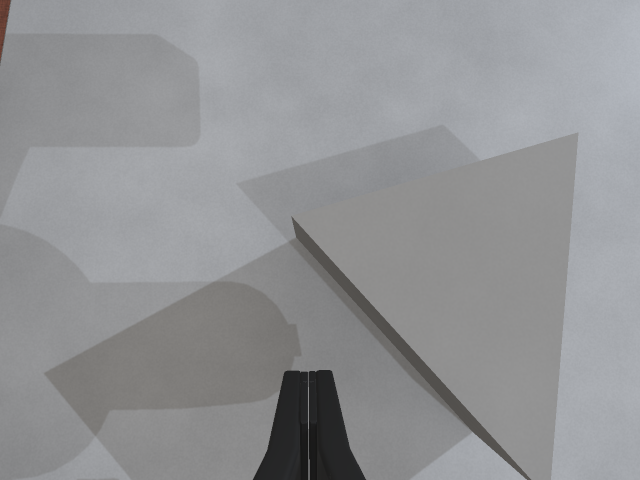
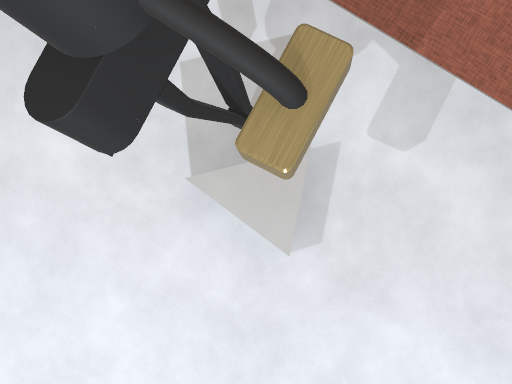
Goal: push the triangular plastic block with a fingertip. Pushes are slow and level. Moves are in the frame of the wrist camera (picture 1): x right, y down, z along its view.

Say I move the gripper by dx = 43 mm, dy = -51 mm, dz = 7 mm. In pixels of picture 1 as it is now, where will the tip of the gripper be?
[467, 205]

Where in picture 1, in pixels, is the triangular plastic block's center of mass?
[443, 277]

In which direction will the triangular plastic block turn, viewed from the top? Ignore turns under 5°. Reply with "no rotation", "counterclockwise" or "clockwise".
clockwise
